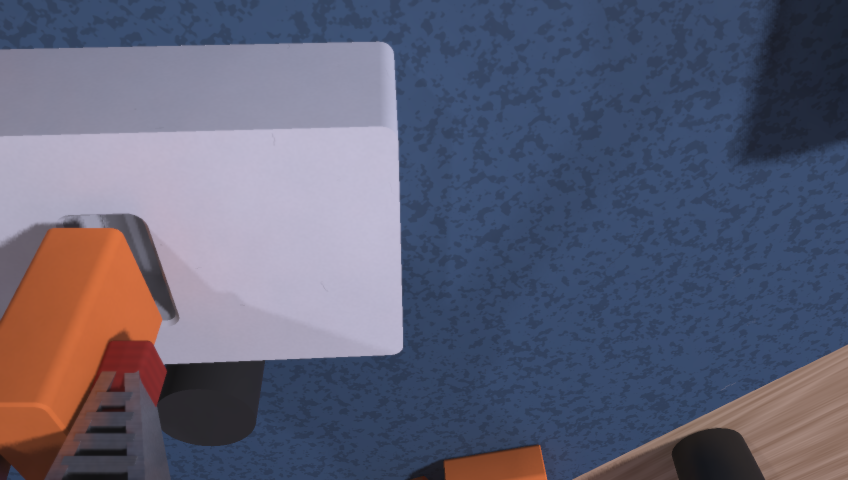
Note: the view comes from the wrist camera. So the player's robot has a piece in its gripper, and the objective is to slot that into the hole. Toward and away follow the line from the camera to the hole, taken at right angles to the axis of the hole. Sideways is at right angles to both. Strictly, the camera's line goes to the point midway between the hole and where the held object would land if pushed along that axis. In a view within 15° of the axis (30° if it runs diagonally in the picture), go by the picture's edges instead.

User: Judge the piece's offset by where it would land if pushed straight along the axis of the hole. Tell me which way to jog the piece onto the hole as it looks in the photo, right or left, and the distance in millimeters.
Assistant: Right, 2.1 millimeters
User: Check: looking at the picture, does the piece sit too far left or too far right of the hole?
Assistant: Too far left
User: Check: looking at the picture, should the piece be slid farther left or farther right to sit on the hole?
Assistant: Farther right
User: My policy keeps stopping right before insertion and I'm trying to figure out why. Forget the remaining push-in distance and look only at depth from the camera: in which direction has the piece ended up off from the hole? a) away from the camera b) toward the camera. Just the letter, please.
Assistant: b
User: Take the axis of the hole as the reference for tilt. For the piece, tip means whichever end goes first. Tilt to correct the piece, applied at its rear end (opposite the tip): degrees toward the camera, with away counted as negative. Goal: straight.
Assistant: 6°
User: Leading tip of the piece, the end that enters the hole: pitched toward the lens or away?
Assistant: Toward the lens
